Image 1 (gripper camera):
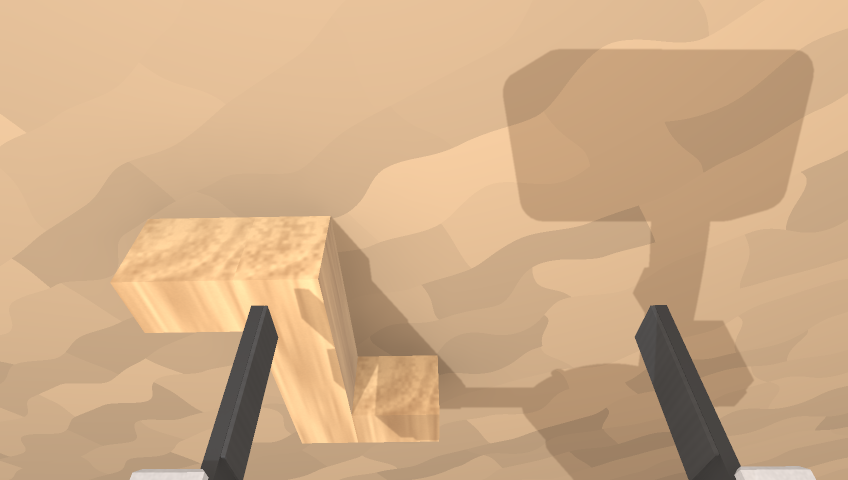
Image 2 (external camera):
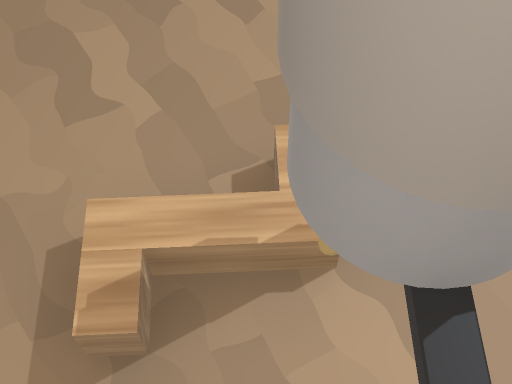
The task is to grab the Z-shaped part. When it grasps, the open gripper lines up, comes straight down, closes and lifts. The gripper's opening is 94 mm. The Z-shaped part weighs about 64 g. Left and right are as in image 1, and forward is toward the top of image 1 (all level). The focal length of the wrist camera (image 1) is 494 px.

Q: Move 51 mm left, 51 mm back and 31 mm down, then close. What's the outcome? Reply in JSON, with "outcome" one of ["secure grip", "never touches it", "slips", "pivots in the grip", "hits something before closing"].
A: {"outcome": "secure grip"}

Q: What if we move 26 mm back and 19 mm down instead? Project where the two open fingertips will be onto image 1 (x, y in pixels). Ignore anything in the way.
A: [303, 323] and [598, 323]

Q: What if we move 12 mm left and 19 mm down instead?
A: [244, 267] and [577, 267]

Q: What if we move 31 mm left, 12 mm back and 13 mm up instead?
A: [147, 392] and [521, 391]

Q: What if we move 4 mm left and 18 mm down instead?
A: [271, 270] and [606, 270]

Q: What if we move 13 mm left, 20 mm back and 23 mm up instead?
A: [217, 444] and [595, 443]
